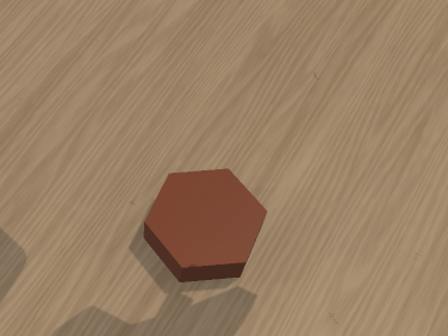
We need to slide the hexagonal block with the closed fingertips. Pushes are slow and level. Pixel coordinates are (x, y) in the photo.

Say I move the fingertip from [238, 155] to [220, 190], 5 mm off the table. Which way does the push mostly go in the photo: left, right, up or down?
down

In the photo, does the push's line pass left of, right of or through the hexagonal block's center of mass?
Through it

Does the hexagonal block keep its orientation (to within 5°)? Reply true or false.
true
